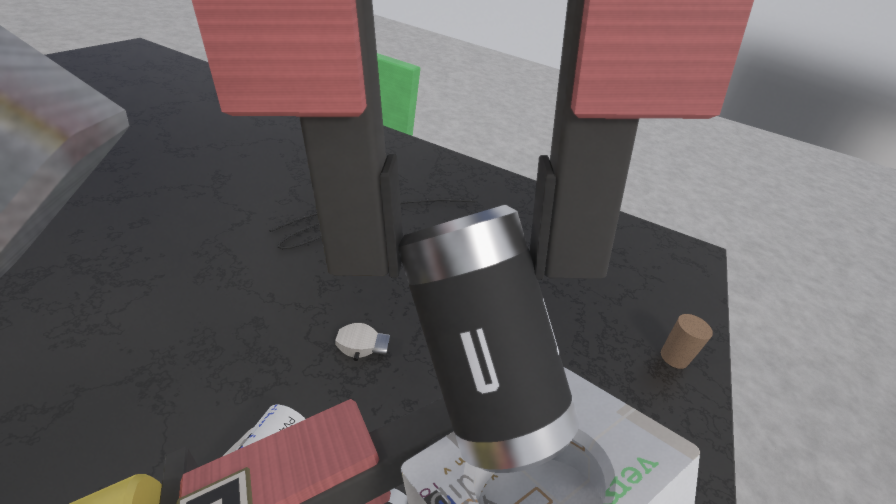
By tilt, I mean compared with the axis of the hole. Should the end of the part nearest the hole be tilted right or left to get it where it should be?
left
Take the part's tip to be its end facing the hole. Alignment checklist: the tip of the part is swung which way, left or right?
right
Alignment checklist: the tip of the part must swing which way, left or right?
left
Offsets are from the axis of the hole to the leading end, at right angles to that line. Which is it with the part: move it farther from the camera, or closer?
Move it closer to the camera, 2.7 mm.
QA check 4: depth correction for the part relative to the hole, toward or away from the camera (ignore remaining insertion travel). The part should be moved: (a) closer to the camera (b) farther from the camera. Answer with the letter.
a
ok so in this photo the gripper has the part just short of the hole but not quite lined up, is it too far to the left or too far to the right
too far to the left
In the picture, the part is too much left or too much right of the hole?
Too much left
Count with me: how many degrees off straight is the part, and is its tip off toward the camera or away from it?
18.3 degrees, toward the camera.
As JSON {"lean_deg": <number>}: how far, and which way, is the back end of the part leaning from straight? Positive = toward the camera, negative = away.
{"lean_deg": -18.3}
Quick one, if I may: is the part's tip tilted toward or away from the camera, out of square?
Toward
